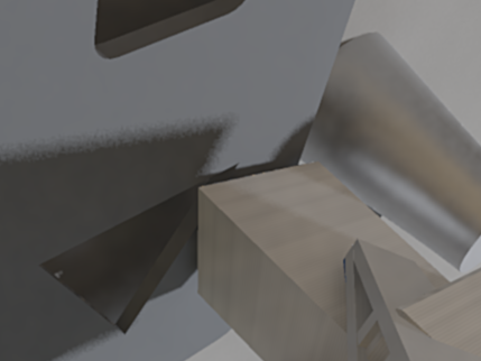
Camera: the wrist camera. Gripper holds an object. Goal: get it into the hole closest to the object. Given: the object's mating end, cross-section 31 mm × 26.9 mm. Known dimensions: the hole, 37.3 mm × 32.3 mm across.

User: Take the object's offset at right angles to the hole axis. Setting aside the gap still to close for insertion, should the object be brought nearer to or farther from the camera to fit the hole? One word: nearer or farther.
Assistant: nearer
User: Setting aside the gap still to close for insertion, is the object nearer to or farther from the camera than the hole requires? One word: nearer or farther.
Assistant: farther
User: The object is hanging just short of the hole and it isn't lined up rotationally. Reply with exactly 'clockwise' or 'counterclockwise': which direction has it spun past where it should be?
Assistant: clockwise
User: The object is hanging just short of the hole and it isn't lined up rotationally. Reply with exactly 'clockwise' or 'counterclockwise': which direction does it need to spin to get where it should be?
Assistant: counterclockwise
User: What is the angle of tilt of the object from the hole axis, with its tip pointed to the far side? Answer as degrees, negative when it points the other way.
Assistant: 0
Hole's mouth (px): (138, 256)
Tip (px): (235, 211)
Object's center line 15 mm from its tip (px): (296, 271)
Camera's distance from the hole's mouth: 14.4 cm
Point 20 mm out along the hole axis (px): (222, 345)
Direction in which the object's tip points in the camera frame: [-0.66, -0.68, 0.30]
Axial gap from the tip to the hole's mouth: 0.13 cm
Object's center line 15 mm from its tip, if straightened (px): (296, 271)
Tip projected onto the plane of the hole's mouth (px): (230, 206)
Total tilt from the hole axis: 0 degrees
